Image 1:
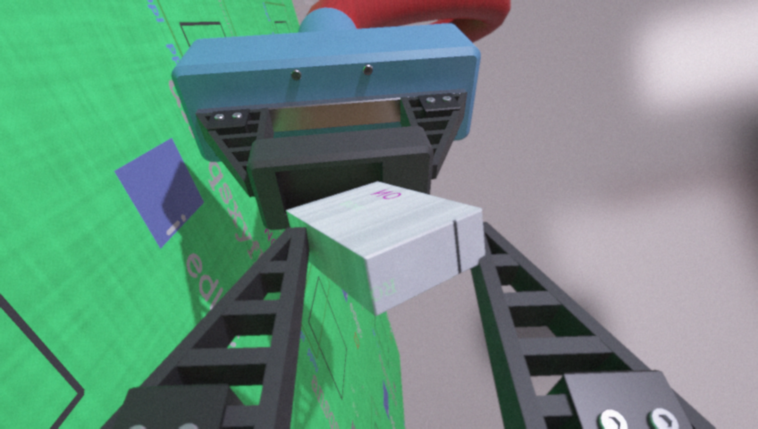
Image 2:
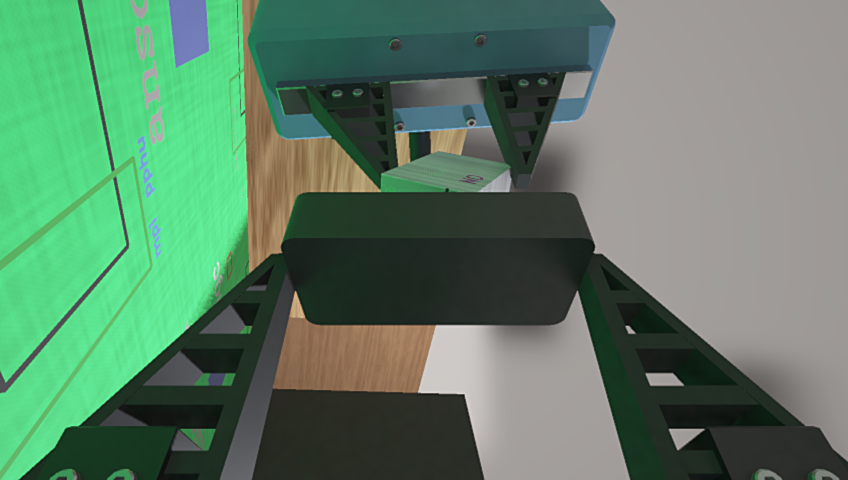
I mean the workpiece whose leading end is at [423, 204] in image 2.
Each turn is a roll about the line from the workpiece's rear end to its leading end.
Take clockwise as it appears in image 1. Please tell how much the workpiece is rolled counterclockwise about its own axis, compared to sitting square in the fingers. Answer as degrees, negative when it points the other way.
9
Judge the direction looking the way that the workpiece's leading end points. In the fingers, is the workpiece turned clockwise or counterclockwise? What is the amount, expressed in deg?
counterclockwise, 9 degrees
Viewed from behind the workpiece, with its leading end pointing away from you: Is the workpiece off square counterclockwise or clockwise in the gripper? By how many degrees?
counterclockwise, 9 degrees
